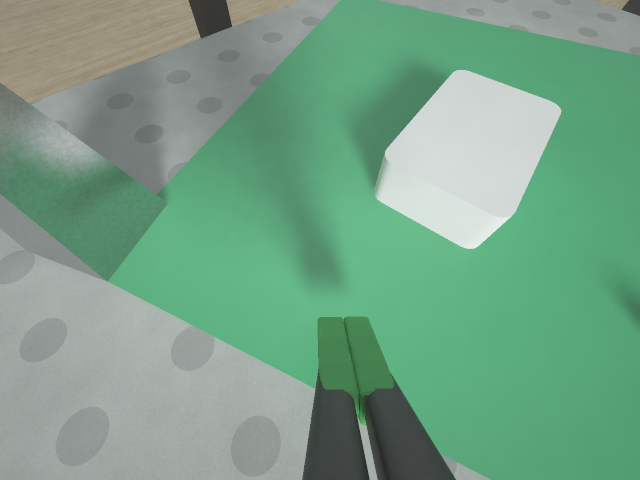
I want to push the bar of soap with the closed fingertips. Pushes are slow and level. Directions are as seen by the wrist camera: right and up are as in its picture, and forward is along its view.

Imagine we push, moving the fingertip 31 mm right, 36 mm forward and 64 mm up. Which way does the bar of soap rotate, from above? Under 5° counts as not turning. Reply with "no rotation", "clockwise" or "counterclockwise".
clockwise

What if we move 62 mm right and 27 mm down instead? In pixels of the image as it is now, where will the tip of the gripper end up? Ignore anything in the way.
(515, 402)

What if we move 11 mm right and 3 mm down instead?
(374, 337)

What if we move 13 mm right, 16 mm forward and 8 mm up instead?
(370, 296)
